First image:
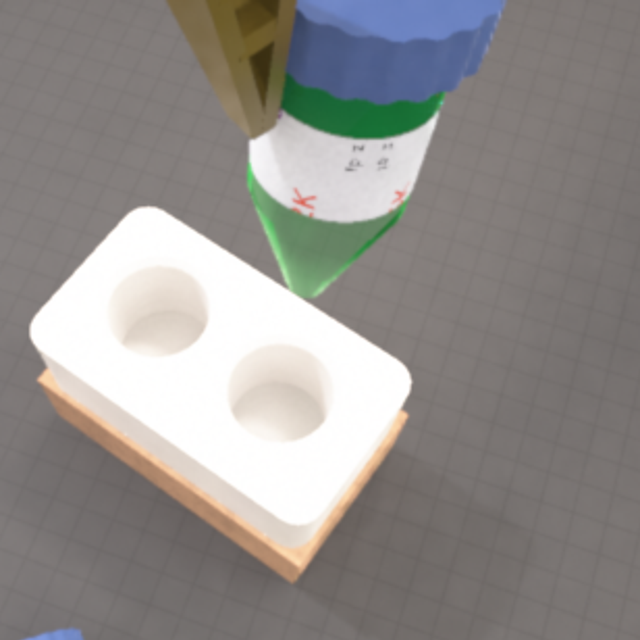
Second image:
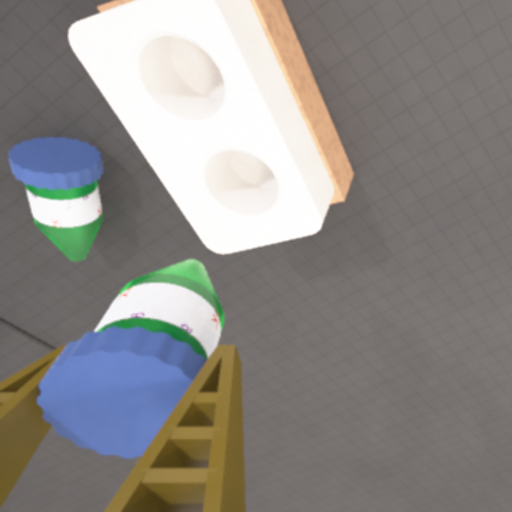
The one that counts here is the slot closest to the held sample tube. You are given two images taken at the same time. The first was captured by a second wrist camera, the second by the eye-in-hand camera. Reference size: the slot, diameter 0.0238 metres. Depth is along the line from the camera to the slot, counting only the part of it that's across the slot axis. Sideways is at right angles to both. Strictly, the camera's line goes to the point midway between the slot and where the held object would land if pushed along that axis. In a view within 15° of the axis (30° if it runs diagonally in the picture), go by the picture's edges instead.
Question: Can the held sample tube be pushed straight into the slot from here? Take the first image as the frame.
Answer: Not yet. Swing the held sample tube's back end 4° to the left and 10° toward the viewer, pivoting on its tip. Move the held sample tube 2.2 mm to the left and 0.6 mm away from the viewer. Then push it straight in.
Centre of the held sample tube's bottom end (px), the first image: [305, 284]
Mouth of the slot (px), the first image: [280, 389]
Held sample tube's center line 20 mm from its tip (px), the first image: [327, 184]
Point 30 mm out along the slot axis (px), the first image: [288, 318]
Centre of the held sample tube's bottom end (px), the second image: [193, 268]
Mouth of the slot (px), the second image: [240, 186]
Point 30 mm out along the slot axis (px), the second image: [204, 237]
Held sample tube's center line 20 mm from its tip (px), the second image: [171, 314]
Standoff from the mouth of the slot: 42.0 mm
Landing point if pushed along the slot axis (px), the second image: [245, 191]
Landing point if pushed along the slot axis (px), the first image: [290, 392]
